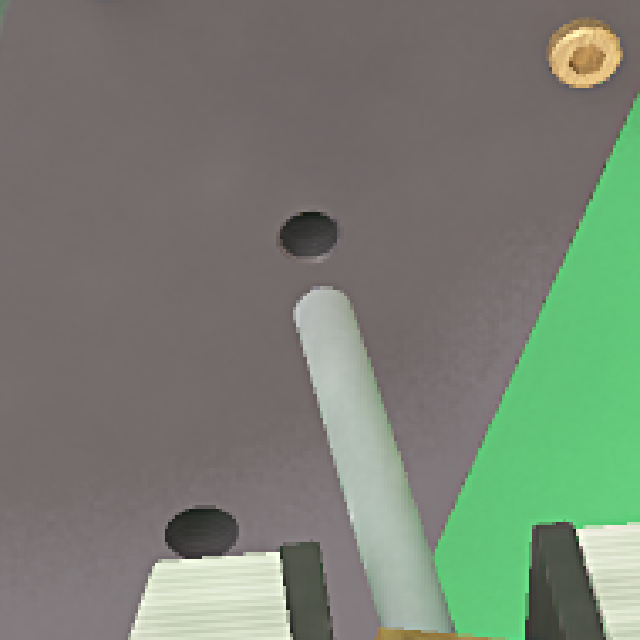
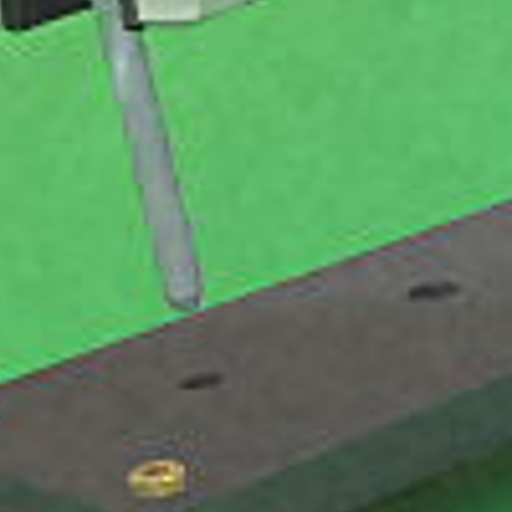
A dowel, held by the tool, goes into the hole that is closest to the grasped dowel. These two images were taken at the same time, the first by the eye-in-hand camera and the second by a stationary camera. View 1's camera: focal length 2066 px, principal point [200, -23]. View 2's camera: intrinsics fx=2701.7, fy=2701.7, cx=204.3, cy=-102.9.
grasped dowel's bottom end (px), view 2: [189, 316]
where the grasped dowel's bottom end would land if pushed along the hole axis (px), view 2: [200, 382]
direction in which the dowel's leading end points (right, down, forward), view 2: [0.23, 0.96, 0.14]

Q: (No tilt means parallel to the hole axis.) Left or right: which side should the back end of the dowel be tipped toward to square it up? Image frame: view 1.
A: Left

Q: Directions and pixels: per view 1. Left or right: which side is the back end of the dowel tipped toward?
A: Right
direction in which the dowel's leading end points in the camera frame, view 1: [-0.13, -0.46, 0.88]
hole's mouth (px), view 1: [309, 238]
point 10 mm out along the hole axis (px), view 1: [326, 328]
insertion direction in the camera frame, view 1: [-0.07, -0.52, 0.85]
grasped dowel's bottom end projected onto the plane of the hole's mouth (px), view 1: [306, 232]

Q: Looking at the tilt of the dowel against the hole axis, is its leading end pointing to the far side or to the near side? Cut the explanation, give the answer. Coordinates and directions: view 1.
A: far side

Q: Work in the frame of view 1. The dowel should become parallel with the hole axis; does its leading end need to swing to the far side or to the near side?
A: near side
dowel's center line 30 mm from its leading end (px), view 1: [410, 603]

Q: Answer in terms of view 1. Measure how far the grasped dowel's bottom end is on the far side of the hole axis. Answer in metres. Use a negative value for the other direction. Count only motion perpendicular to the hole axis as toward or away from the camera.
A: -0.001
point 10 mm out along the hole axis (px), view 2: [186, 280]
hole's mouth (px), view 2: [201, 380]
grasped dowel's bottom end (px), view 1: [316, 291]
